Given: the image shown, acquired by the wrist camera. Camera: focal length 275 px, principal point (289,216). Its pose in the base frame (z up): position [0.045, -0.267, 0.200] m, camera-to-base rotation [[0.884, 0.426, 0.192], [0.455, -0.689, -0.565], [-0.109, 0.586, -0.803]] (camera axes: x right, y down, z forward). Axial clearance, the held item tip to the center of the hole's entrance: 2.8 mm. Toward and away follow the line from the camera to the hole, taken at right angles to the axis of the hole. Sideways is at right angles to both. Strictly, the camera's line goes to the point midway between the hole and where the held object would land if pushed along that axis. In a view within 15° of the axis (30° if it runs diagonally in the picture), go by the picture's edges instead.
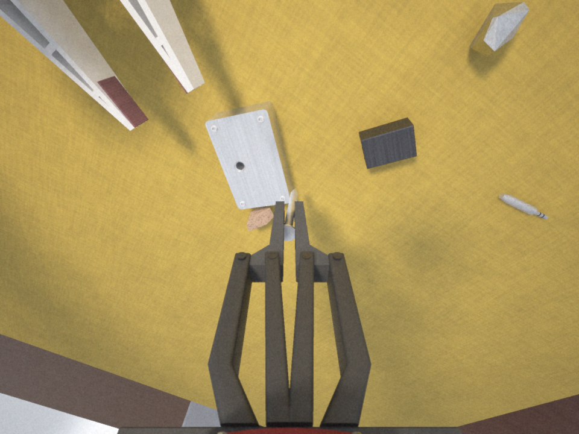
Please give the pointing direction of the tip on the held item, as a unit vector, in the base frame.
[0.00, -0.01, -1.00]

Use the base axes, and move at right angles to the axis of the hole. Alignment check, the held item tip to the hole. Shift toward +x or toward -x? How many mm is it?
43.1 mm -x

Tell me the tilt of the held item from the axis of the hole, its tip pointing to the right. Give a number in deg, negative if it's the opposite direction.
0

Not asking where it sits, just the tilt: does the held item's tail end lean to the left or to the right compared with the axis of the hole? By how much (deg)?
0°

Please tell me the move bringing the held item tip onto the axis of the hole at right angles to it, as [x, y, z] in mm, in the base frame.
[-43.1, -6.4, 0.0]

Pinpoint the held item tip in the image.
(295,188)

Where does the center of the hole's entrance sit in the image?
(239,166)

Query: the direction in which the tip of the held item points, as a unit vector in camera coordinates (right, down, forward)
[0.11, -0.58, 0.81]

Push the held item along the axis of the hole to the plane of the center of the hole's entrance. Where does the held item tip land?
(295,186)
